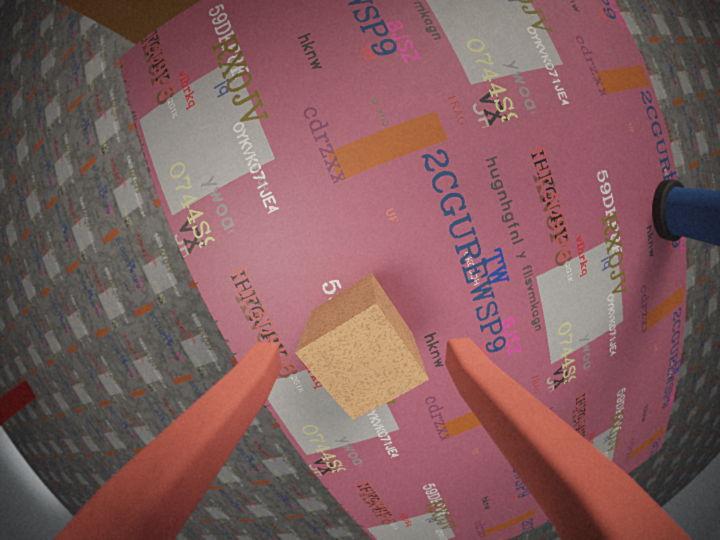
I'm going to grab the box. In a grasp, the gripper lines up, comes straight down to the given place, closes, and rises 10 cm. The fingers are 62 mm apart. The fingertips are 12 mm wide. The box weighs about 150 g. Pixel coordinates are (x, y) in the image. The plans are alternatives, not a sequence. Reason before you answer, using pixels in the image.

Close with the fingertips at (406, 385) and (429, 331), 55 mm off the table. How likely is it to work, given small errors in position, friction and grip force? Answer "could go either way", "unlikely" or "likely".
Way in: clear.
The fingers overlap it by 41 mm from their tips.
They meet a corner or a slope.
That's too steep for friction to hold.
Answer: unlikely

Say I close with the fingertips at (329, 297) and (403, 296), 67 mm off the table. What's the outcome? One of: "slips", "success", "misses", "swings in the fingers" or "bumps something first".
Way in: clear.
The fingers overlap it by 28 mm from their tips.
They meet a corner or a slope.
That's too steep for friction to hold.
Answer: slips
